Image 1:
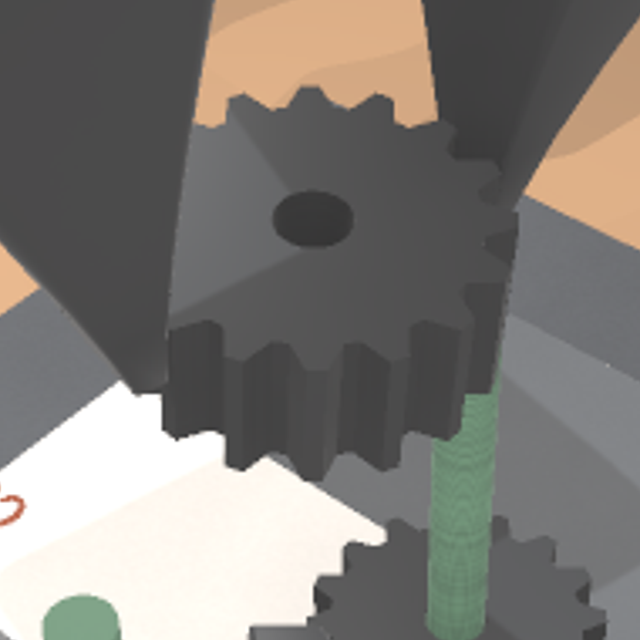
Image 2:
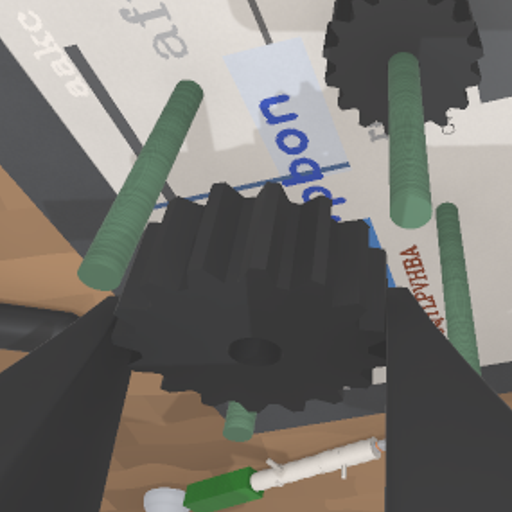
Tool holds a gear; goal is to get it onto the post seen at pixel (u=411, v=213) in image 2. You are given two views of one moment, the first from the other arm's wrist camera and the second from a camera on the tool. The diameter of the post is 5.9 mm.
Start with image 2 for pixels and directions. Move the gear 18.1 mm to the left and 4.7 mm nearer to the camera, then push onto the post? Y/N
No. That move goes the wrong way. Swing the gear's rear end 5.3° nearer to the camera, pivoting on its leading end. Shift the gear 18.1 mm to the right and 4.7 mm nearer to the camera. Then guide it straight on.
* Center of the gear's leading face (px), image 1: (308, 332)
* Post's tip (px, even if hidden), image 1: (470, 301)
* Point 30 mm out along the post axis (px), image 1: (485, 2)
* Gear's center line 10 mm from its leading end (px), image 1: (312, 241)
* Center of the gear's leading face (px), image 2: (269, 269)
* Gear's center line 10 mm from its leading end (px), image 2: (258, 335)
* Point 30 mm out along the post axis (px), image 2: (421, 405)
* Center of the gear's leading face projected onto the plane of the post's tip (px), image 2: (277, 228)
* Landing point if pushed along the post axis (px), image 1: (311, 405)
